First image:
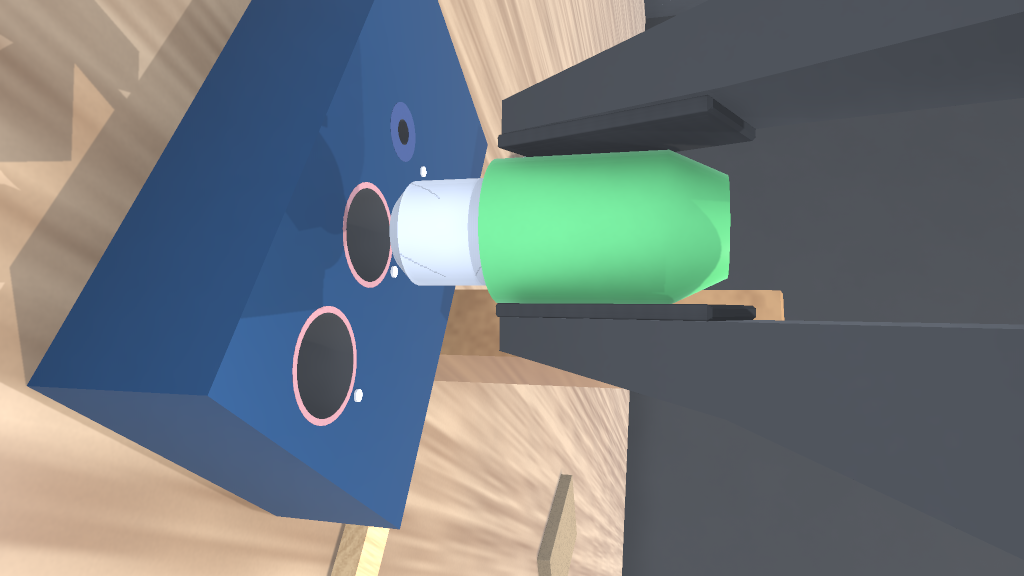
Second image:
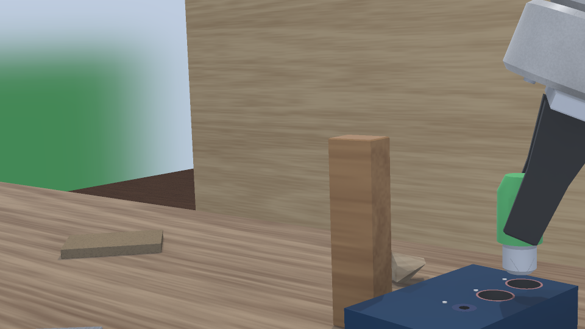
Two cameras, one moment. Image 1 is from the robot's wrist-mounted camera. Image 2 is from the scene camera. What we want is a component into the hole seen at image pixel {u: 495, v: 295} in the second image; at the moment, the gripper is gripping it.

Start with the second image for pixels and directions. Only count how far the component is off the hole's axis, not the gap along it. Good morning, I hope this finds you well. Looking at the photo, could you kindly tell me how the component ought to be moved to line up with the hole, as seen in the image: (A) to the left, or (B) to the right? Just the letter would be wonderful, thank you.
A

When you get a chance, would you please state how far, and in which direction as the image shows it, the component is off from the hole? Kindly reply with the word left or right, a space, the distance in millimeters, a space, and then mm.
right 10 mm

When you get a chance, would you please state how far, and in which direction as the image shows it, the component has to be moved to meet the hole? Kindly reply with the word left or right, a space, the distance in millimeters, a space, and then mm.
left 10 mm
